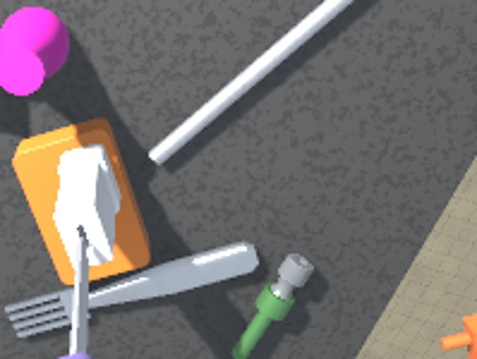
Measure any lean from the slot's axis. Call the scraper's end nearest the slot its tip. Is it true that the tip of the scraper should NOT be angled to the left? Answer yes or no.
yes

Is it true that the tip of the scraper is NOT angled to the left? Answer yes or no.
no

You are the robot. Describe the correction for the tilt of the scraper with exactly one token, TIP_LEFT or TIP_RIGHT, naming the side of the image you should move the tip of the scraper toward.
TIP_RIGHT
